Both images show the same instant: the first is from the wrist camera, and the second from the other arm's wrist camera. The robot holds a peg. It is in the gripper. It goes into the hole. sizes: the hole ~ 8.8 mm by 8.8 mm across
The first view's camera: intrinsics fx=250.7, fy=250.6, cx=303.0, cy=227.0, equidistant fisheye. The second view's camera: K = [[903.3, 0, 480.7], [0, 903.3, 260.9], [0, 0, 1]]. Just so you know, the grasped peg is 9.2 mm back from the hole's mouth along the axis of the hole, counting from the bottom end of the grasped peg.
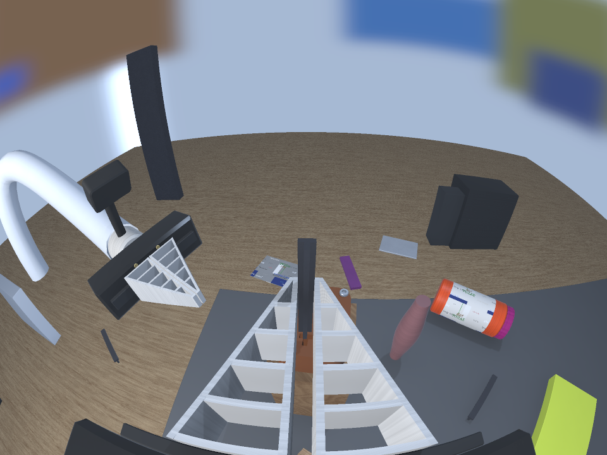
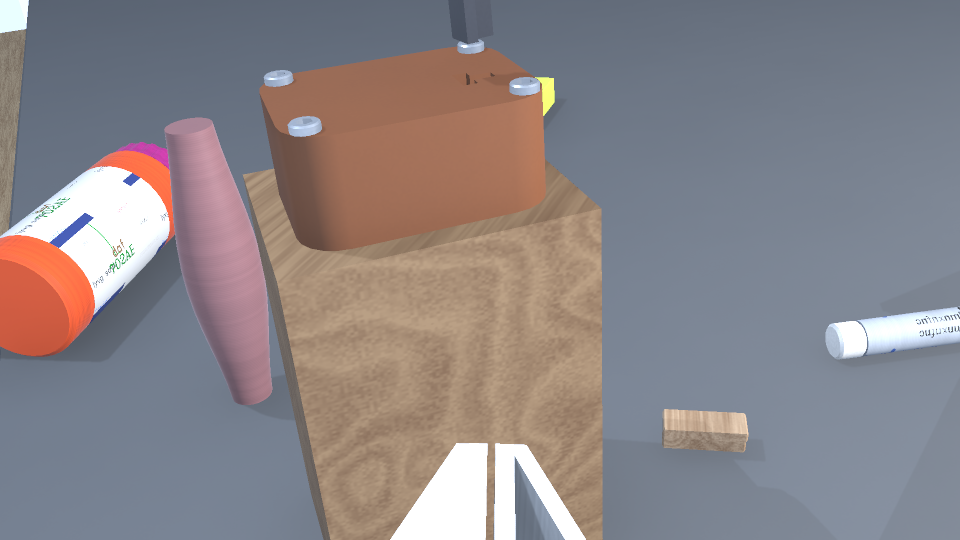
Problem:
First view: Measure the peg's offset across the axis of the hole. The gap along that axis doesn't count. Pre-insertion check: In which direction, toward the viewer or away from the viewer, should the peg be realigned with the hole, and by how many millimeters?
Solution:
Away from the viewer, 1 mm

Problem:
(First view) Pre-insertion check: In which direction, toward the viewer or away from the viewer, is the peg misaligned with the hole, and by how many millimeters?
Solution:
Toward the viewer, 1 mm

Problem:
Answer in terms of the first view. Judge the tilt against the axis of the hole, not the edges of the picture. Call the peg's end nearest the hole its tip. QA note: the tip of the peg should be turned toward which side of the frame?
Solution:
Right

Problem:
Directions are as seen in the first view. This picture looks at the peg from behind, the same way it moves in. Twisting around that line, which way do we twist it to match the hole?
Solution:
Clockwise.

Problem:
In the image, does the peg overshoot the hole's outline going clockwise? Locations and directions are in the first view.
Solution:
No.
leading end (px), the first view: (305, 333)
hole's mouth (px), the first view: (305, 339)
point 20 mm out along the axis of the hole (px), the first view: (304, 322)
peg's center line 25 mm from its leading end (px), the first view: (305, 308)
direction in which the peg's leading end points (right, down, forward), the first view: [-0.01, 0.83, 0.56]
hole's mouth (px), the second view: (475, 77)
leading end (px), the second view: (475, 37)
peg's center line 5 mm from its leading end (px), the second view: (473, 15)
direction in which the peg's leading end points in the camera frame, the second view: [0.10, 0.88, 0.46]
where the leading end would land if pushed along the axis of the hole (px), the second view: (478, 76)
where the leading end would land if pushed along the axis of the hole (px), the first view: (305, 340)

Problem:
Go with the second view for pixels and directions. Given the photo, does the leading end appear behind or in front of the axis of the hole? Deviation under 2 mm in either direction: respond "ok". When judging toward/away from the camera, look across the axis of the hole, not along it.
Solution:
ok
